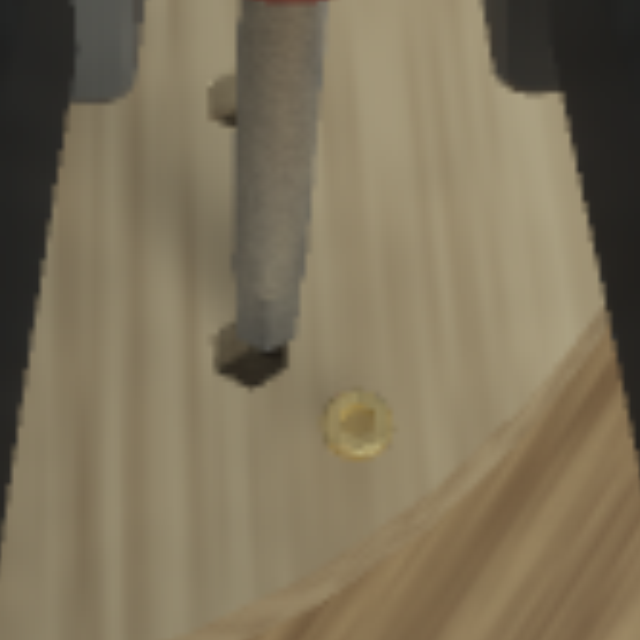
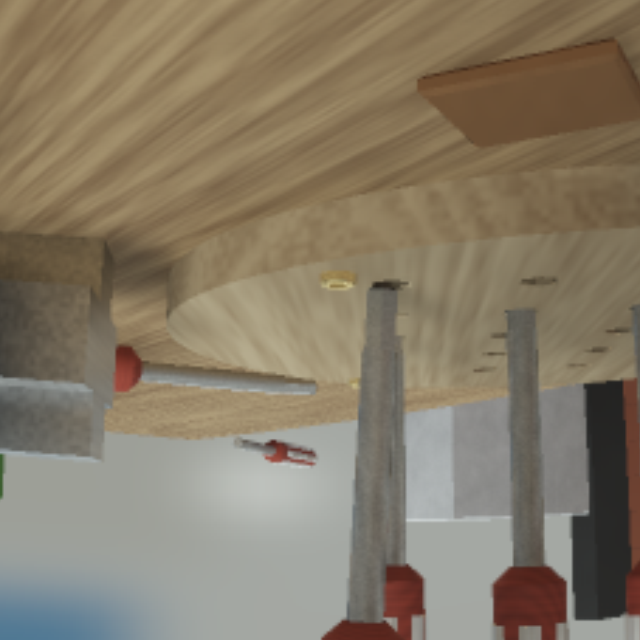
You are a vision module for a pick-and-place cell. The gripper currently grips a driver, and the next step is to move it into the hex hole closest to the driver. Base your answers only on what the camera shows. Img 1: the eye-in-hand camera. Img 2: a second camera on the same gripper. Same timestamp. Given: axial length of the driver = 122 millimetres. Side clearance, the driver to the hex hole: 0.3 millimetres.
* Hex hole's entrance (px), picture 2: [390, 285]
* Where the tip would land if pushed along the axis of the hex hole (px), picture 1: [265, 324]
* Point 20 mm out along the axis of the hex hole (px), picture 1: [239, 235]
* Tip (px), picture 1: [265, 322]

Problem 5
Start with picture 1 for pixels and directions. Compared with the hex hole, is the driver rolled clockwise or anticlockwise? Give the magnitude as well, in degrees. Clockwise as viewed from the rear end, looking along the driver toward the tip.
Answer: Clockwise, 2°
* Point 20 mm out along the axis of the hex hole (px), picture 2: [391, 411]
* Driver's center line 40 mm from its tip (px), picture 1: [280, 55]

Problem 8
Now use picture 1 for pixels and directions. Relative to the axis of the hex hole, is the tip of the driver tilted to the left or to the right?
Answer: Left

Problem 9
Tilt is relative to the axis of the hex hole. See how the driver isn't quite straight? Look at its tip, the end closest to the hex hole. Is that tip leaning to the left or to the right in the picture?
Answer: Left
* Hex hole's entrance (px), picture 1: [250, 350]
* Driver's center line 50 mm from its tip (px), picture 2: [365, 606]
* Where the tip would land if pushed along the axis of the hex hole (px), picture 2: [382, 288]

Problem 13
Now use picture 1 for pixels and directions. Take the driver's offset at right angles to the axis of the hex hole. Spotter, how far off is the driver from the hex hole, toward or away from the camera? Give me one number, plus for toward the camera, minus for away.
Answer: -2.3 mm
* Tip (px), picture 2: [382, 290]
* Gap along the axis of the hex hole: 0.3 mm
